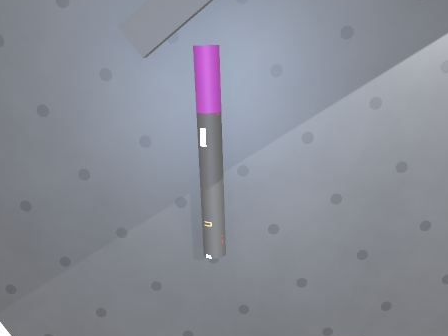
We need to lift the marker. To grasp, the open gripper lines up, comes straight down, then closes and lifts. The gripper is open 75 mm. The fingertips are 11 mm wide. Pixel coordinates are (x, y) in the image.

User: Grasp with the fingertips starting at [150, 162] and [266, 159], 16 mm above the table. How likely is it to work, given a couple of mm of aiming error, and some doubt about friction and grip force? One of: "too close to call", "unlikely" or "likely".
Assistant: unlikely
